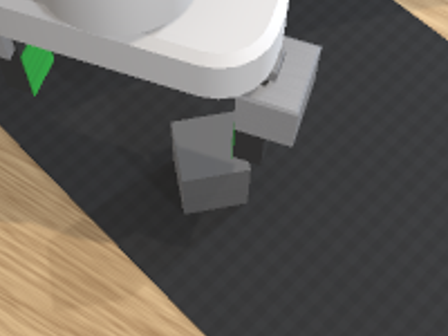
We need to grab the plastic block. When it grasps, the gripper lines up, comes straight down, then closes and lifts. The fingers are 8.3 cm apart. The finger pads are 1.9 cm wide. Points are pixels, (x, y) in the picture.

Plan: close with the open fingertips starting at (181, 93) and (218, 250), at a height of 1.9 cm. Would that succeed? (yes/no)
yes
